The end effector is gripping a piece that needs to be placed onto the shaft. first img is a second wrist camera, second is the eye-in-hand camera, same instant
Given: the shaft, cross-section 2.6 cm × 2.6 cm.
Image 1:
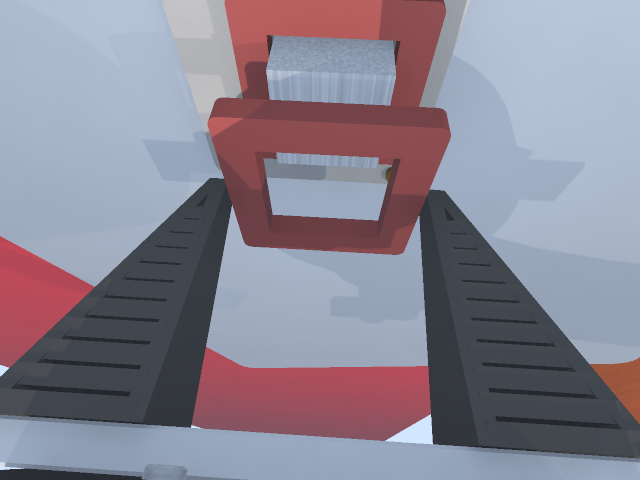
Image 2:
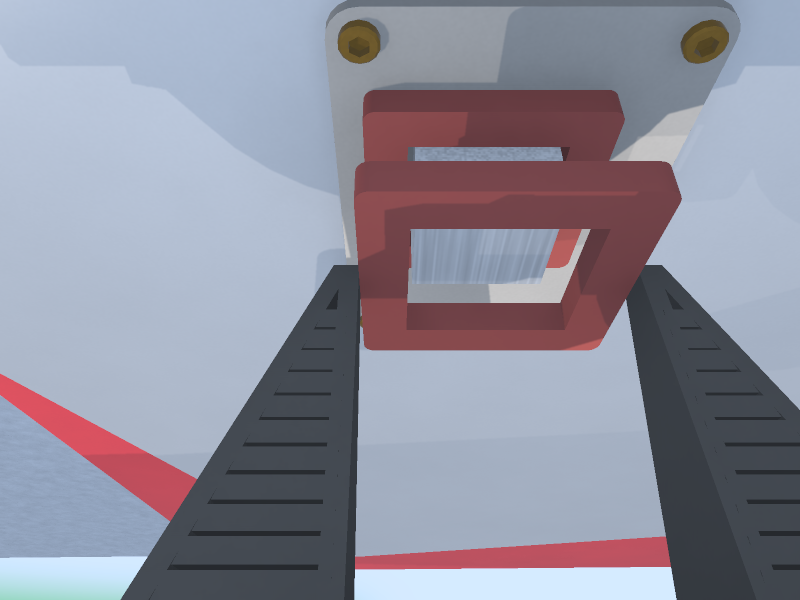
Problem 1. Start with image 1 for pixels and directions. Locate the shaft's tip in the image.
[328, 125]
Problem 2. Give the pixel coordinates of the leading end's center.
[326, 182]
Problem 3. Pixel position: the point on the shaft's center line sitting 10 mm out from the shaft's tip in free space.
[326, 156]
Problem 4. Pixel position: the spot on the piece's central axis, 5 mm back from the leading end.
[325, 198]
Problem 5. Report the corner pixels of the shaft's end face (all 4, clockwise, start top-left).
[266, 69], [396, 75], [377, 168], [277, 163]
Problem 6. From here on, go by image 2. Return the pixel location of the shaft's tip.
[483, 244]
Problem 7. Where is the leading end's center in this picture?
[493, 256]
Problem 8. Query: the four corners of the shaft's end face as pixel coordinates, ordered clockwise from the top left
[416, 196], [570, 196], [540, 284], [411, 284]
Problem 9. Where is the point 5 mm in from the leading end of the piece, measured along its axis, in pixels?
[496, 281]
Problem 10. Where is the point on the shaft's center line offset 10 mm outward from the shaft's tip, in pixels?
[488, 289]
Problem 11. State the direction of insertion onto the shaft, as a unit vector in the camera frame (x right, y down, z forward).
[0.00, -0.84, 0.54]
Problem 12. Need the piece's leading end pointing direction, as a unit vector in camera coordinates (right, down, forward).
[0.00, -0.84, 0.54]
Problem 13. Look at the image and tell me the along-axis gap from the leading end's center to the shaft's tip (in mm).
9.4 mm
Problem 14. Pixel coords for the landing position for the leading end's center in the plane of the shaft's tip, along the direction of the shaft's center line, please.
[488, 213]
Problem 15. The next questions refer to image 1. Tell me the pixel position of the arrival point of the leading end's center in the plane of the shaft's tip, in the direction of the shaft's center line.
[328, 153]
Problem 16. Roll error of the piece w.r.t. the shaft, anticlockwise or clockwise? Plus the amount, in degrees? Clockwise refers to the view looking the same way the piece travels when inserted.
0.0 deg
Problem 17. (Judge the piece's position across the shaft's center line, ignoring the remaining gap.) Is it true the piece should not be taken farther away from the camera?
Yes
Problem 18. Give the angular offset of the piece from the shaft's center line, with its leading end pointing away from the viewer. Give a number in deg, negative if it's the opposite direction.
0.0
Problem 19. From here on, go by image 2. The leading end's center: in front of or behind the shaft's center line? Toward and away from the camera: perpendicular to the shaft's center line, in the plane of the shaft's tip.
In front
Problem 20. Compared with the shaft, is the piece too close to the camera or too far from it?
Too close
